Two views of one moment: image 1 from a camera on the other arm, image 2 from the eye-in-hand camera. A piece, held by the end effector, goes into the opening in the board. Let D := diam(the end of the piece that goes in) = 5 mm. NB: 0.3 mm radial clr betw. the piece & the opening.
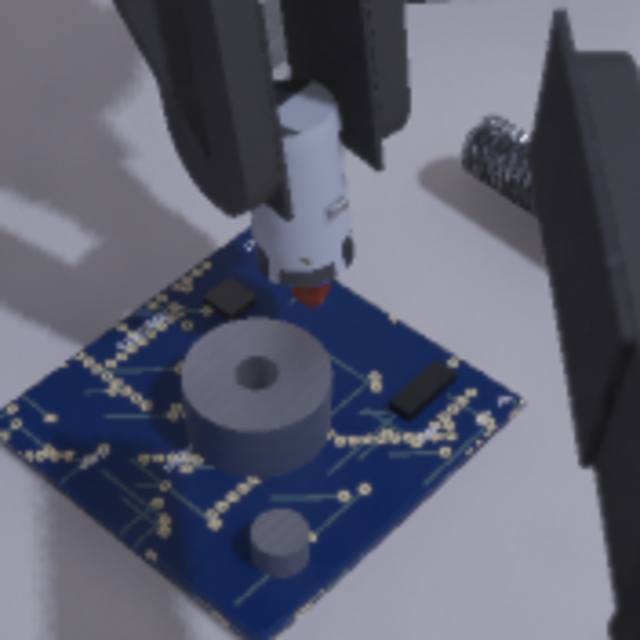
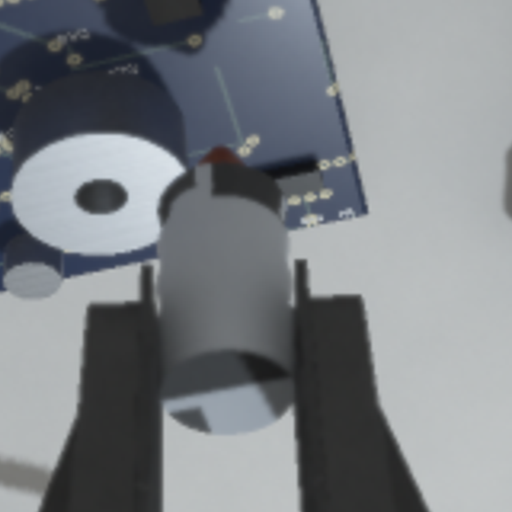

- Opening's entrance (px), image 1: (256, 373)
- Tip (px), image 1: (312, 301)
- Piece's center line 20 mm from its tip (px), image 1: (295, 180)
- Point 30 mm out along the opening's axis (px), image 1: (249, 193)
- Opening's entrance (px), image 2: (101, 197)
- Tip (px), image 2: (220, 155)
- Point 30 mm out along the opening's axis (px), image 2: (108, 442)
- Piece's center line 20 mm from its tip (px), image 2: (224, 299)
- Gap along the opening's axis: 0.6 mm
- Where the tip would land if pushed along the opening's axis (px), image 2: (219, 151)
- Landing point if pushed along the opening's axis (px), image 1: (312, 304)

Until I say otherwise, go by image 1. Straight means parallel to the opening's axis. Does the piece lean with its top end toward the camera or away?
away

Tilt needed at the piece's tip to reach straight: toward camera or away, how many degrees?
Away, 3°

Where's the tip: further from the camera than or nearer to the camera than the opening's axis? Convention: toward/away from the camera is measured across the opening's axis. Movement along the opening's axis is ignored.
Further

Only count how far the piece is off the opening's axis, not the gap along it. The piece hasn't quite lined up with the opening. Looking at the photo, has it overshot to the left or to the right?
It has overshot to the right.

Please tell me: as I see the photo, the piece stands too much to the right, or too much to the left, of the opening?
Too much to the right

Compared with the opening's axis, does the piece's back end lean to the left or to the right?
Left
